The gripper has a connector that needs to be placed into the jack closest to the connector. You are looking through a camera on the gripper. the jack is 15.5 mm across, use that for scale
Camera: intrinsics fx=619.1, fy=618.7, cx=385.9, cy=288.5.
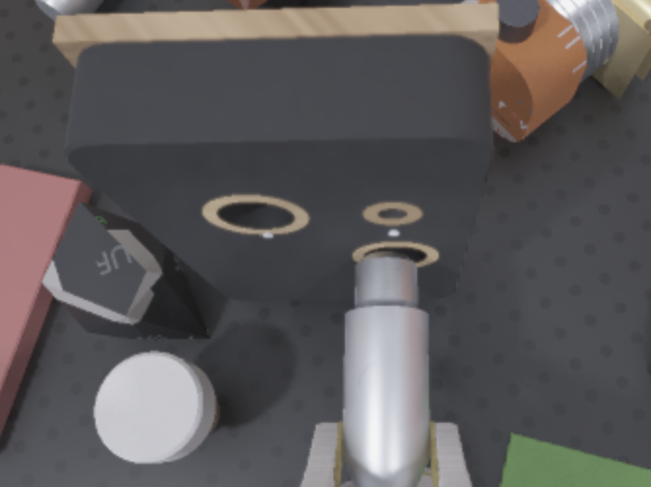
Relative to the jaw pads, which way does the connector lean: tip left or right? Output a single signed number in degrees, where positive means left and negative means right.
0

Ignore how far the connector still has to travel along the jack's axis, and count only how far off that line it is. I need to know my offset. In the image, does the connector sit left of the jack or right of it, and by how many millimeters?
Left of it, 2 mm

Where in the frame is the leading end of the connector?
x=386, y=258

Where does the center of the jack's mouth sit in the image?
x=395, y=256

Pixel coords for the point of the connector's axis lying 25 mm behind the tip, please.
x=386, y=362

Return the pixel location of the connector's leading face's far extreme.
x=386, y=264

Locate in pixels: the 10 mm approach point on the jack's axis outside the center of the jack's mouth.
x=395, y=296

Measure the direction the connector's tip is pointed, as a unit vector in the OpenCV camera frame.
[0.00, -0.96, 0.27]

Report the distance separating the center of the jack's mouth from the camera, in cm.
14.9 cm

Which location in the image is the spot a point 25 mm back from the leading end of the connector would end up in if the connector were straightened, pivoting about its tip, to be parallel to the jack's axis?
x=386, y=362

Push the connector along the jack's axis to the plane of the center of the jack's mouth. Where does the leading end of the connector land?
x=386, y=254

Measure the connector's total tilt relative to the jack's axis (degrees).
1
